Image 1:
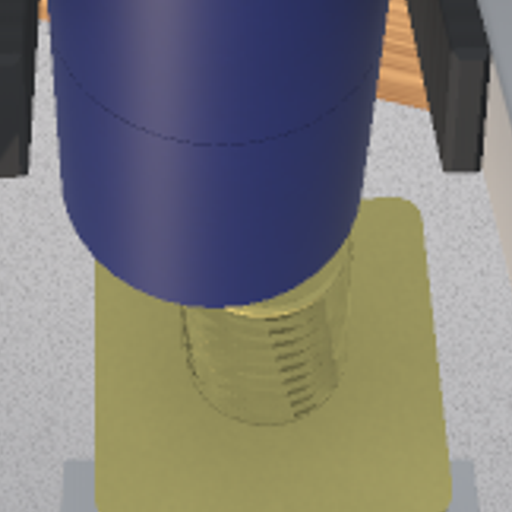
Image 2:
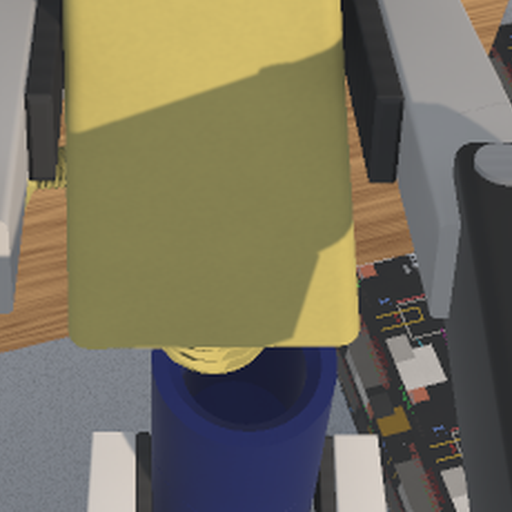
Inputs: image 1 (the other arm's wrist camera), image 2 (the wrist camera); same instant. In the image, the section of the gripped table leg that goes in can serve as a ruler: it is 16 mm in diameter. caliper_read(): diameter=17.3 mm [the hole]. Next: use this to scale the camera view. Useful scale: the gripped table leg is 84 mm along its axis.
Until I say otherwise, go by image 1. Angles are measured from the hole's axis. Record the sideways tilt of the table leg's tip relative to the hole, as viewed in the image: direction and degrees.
Left, 3°
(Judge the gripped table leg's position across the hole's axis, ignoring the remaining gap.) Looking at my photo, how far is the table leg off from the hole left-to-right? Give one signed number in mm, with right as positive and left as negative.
+5 mm
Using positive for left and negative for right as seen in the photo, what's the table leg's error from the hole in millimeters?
-5 mm
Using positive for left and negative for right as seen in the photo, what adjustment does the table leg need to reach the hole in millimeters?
+5 mm
